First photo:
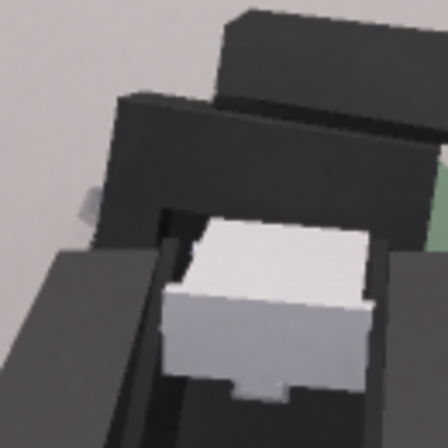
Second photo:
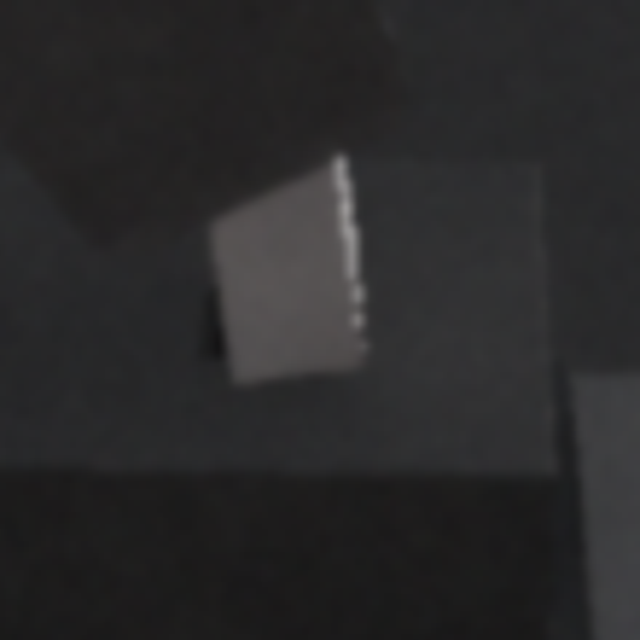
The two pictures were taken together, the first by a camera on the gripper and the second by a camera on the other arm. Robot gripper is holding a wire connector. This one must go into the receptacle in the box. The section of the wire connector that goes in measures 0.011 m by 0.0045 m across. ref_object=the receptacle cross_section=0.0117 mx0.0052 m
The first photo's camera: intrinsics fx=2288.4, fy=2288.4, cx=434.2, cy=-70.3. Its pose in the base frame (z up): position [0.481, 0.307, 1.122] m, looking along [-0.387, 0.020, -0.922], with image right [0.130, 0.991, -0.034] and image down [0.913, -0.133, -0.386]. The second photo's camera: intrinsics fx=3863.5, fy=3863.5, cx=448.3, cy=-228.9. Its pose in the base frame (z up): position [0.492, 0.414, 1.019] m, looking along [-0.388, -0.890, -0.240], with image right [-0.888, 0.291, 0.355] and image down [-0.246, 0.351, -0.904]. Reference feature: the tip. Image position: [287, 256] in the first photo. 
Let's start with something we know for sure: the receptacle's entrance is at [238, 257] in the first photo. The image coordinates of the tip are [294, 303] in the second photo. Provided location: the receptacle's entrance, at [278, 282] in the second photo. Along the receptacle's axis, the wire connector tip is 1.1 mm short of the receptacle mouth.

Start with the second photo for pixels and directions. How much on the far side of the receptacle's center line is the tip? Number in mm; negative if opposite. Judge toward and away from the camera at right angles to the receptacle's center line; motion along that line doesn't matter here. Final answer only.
-3.5

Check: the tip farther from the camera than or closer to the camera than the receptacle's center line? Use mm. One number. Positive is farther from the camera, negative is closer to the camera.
-3.5

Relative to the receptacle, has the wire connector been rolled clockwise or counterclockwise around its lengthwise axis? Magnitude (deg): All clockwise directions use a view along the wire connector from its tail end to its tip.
4° counterclockwise

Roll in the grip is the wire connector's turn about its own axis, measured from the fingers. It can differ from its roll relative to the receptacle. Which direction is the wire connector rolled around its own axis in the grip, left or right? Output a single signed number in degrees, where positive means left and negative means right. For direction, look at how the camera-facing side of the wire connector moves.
+5

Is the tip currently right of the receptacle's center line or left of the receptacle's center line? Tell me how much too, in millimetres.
0.6 mm right

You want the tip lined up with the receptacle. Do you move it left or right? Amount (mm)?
0.6 mm left
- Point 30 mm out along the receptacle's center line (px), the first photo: [200, 310]
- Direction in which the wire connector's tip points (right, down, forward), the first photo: [0.00, -0.08, 1.00]
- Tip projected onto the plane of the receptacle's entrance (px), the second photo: [294, 329]
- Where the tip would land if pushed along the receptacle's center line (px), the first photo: [288, 254]
